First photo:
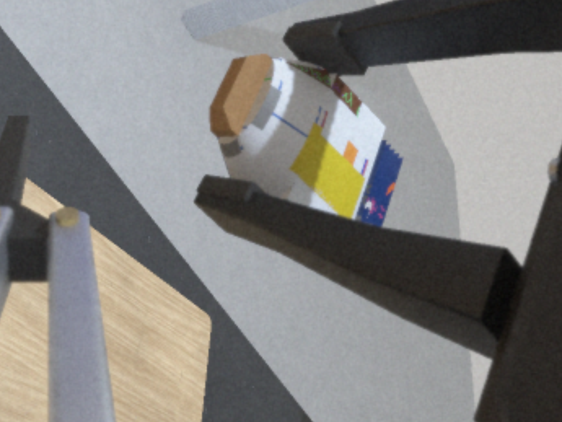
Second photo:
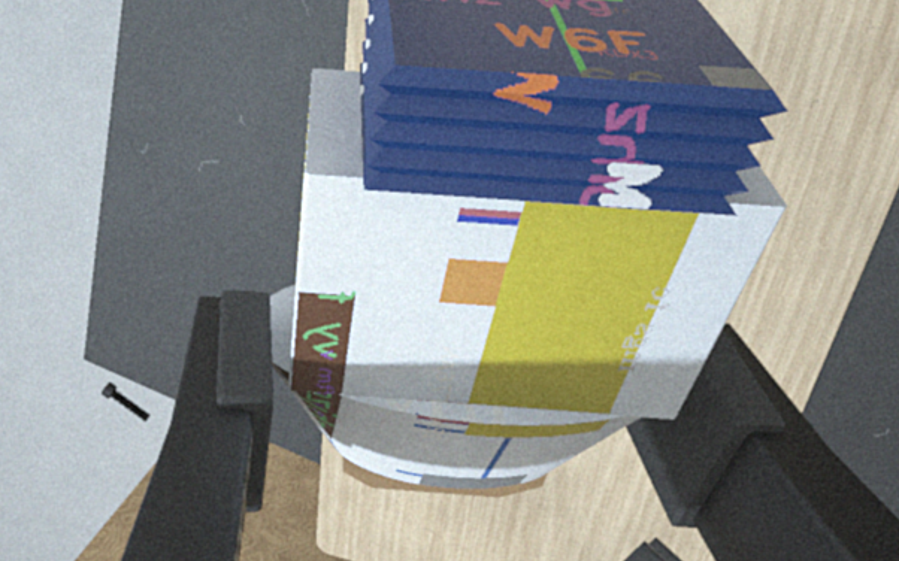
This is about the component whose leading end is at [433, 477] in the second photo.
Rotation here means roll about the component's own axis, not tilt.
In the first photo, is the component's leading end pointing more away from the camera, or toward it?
Toward

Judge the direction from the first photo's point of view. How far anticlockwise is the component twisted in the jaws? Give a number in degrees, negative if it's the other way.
5

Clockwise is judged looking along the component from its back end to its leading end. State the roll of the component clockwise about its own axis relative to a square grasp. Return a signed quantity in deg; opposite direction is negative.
5
